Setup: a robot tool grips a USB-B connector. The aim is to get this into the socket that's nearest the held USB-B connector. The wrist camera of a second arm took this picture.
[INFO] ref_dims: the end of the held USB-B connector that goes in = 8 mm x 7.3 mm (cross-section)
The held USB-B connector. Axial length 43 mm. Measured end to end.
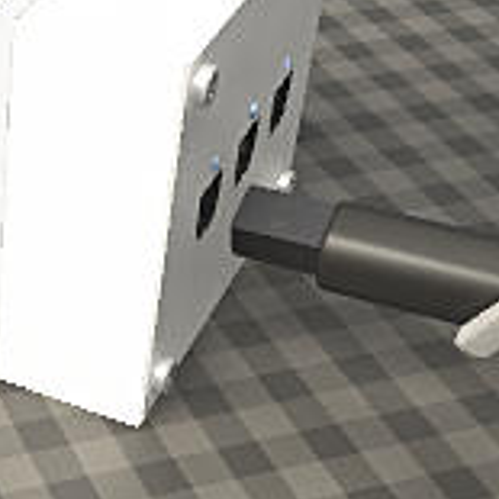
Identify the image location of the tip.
[239, 222]

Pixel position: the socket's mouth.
[208, 206]

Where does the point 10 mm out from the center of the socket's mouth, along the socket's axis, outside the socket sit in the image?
[281, 226]

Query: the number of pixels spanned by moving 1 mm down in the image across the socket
7.5

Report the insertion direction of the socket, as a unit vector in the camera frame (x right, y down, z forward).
[-0.86, -0.29, 0.41]

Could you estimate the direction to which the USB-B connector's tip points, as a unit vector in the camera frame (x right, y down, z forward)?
[-0.87, -0.26, 0.41]

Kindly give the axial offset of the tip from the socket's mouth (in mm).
3.9 mm

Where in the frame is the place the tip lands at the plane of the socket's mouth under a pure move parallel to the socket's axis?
[211, 214]

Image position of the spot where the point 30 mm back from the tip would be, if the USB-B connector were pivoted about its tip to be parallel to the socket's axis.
[467, 287]

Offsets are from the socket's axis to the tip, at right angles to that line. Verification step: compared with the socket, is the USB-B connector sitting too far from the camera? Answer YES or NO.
YES

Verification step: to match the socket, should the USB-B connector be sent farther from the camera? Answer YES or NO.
NO

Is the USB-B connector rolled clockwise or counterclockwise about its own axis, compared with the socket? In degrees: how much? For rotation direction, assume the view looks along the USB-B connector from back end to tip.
counterclockwise, 16°

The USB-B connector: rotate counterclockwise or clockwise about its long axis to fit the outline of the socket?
clockwise

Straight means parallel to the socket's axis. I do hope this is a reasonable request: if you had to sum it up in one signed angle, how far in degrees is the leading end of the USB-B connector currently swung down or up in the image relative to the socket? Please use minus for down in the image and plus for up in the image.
-2°

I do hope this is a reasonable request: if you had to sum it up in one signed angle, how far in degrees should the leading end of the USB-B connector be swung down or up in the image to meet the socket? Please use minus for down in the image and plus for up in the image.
+2°
